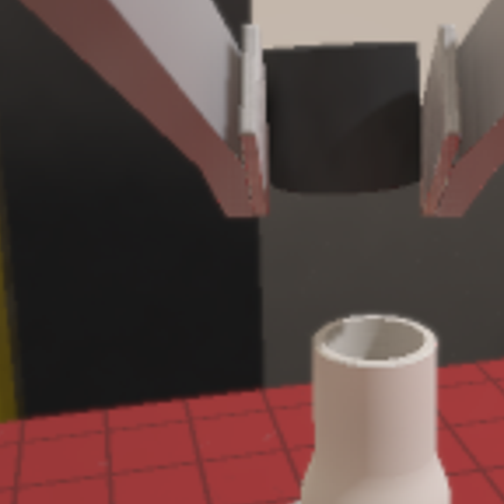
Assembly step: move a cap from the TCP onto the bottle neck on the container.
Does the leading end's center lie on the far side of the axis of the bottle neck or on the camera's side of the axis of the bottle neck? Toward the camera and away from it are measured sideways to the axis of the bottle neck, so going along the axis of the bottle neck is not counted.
far side
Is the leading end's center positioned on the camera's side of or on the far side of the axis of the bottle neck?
far side
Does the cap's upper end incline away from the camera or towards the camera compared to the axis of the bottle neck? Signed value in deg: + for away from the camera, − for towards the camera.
5
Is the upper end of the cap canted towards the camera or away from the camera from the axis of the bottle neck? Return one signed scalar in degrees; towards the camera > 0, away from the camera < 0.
-5
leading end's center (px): [346, 180]
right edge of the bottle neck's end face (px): [436, 338]
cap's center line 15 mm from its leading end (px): [341, 84]
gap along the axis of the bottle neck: 25.0 mm
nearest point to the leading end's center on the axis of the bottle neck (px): [373, 185]
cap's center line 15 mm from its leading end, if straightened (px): [345, 84]
